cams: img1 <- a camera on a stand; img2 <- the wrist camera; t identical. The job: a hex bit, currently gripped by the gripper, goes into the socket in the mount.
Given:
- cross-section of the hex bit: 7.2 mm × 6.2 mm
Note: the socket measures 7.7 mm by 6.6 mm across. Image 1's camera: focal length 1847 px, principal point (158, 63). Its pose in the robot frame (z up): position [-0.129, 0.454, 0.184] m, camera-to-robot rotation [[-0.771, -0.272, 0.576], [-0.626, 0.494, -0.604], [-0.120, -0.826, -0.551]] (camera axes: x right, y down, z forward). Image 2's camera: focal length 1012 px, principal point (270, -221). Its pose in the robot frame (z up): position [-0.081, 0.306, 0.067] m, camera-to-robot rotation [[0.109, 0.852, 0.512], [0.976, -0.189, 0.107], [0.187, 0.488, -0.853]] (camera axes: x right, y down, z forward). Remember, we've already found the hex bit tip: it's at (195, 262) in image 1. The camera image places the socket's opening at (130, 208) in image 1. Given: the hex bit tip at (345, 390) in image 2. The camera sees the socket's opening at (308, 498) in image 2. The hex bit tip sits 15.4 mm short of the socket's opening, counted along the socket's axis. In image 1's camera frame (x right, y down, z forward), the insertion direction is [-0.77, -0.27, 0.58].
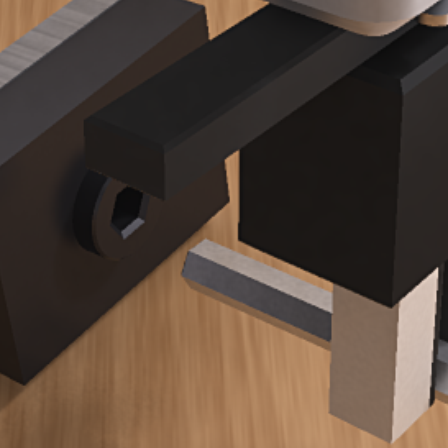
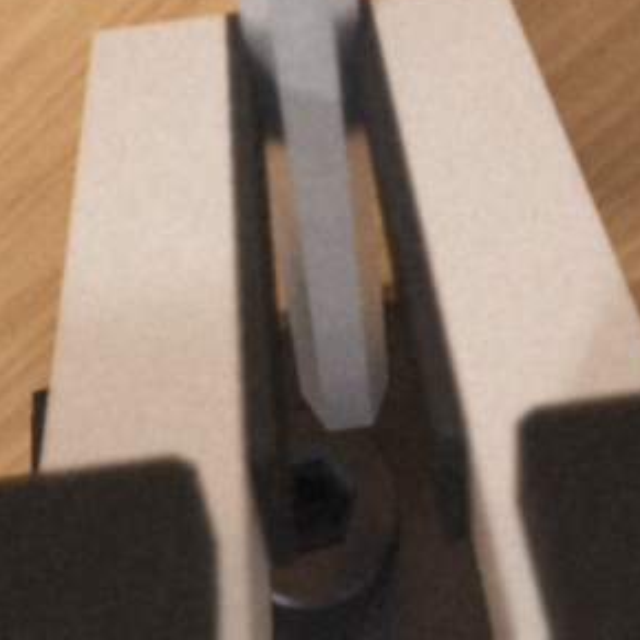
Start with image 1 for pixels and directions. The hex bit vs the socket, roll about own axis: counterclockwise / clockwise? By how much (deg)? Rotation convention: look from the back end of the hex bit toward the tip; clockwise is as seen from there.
7° clockwise
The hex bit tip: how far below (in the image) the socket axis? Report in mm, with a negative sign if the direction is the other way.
+3.5
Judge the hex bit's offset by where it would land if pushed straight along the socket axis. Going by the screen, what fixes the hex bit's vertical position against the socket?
Bring it higher
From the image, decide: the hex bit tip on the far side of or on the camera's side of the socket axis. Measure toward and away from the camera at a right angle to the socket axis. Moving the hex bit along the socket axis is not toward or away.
Camera's side
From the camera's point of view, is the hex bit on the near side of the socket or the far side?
The near side.
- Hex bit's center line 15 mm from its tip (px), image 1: (284, 301)
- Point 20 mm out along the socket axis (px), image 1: (242, 254)
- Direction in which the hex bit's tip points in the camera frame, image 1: [-0.77, -0.28, 0.58]
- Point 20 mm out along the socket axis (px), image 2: (285, 374)
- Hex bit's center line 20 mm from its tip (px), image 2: (326, 237)
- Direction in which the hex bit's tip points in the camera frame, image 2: [0.10, 0.86, 0.50]
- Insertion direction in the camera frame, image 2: [0.11, 0.85, 0.51]
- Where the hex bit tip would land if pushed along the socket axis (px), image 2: (357, 483)
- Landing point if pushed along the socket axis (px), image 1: (110, 226)
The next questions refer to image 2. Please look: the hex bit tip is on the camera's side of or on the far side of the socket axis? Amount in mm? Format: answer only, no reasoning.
0.4 mm to the far side
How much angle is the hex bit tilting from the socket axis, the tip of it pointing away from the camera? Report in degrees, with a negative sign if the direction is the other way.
0
